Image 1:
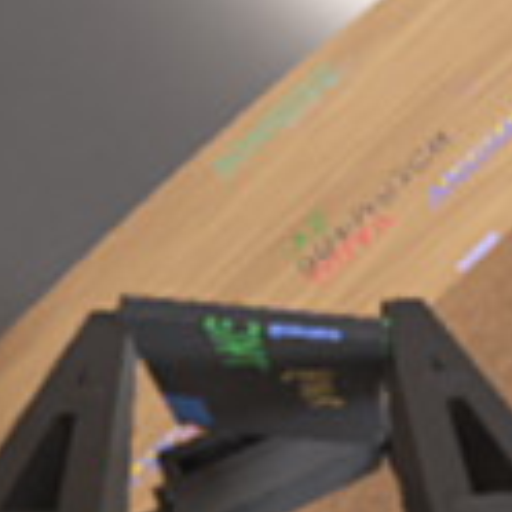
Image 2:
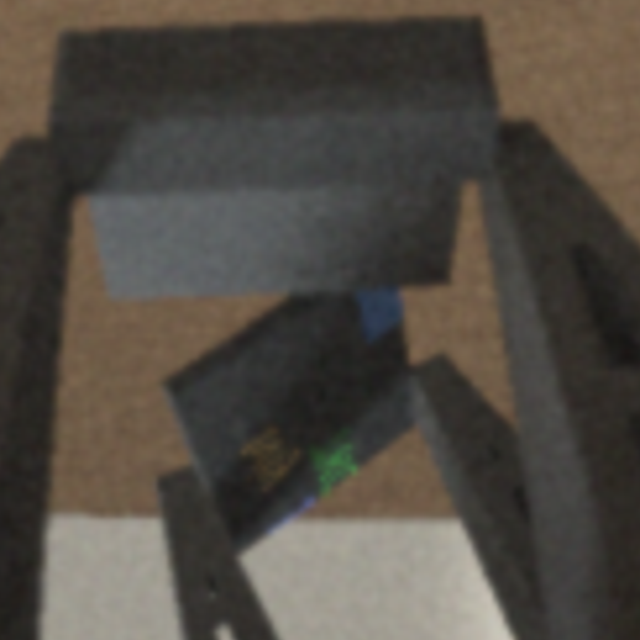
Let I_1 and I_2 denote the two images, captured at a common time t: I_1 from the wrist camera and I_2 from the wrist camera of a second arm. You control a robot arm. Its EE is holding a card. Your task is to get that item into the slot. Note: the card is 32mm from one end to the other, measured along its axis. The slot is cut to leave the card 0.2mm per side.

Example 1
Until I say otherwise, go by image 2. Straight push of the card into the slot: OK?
No. Tilt the card's rear end 7.0° left, pivoting on its leading end. Turn it 34.5° counterclockwise, as seen from its rear end. Move the card 2 mm to the far side. Then guide it straight in.
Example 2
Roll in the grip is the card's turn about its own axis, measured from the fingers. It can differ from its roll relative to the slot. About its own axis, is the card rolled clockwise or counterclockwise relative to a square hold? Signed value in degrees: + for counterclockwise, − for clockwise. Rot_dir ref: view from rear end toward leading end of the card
-10.4
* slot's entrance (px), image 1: (270, 427)
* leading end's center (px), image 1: (278, 429)
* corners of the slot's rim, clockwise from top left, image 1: (174, 459), (353, 379), (362, 395), (183, 477)
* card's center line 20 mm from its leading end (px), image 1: (261, 366)
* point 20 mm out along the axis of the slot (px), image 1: (271, 352)
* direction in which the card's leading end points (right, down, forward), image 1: [0.02, 0.41, 0.91]
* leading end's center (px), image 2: (280, 311)
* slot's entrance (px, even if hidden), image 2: (278, 262)
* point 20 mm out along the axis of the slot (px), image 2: (283, 385)
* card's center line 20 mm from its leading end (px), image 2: (309, 429)
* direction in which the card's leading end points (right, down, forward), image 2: [-0.12, -0.68, -0.72]
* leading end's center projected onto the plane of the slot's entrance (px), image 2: (279, 283)
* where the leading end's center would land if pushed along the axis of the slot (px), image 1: (278, 442)
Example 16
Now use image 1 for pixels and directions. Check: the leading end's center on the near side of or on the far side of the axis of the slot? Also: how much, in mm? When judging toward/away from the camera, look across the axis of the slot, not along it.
2 mm to the near side
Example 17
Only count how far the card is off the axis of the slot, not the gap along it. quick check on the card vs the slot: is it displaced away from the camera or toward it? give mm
toward the camera, 2 mm
